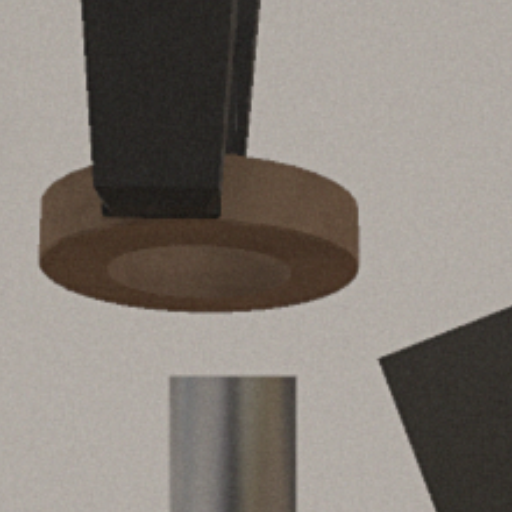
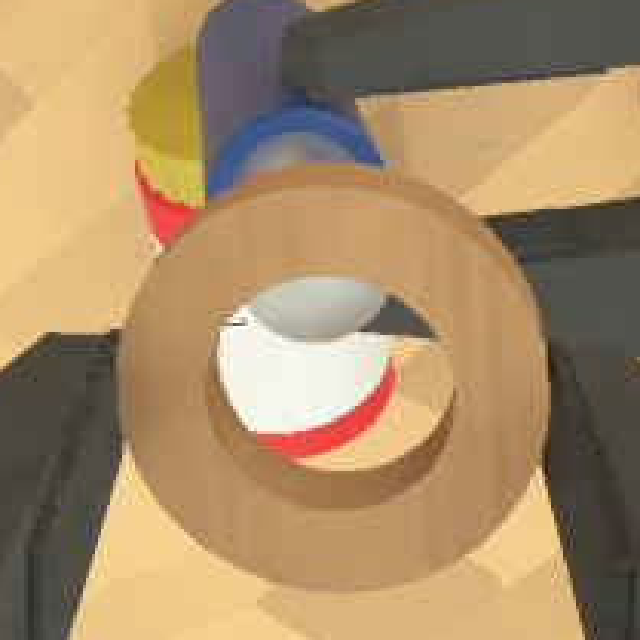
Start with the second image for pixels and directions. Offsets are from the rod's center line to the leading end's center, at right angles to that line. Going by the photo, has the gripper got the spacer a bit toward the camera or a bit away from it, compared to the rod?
A bit away from the camera, 4 mm.
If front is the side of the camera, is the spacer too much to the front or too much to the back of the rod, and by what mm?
Too much to the back, 4 mm.
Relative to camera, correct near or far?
Near
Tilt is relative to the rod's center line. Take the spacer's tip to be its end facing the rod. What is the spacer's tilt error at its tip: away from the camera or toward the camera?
The tip is off by 3° away from the camera.
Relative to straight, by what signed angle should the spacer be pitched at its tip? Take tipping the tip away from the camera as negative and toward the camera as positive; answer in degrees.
+3°
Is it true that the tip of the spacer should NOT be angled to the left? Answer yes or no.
no
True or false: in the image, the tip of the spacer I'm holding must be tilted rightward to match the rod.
False
